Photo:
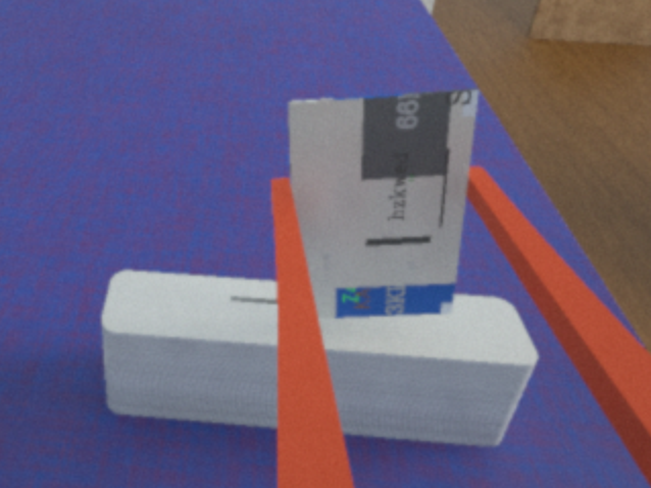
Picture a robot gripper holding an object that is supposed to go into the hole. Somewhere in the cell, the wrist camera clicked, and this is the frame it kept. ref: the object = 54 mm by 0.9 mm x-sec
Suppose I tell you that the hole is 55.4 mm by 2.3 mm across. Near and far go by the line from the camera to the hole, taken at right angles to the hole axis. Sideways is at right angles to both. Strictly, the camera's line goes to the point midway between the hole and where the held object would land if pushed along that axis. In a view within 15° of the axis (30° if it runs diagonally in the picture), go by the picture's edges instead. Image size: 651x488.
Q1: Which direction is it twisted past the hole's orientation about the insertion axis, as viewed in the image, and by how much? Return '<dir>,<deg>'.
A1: counterclockwise,2
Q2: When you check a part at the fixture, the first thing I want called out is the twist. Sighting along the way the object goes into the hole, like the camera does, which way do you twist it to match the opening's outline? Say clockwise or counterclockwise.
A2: clockwise
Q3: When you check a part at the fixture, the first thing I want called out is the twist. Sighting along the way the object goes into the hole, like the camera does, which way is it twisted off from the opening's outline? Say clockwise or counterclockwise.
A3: counterclockwise
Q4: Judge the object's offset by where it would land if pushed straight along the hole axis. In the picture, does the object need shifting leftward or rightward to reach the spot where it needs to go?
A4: It needs shifting leftward.
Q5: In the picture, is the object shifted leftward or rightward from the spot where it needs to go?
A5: It's shifted rightward.
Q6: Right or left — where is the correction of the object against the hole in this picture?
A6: Left
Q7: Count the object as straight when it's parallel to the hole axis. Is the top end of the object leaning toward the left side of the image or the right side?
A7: Left side
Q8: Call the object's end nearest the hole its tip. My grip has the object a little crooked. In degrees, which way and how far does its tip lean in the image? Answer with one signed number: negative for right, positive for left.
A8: -8°
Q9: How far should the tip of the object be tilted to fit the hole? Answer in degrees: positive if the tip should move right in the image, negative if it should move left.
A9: -8°
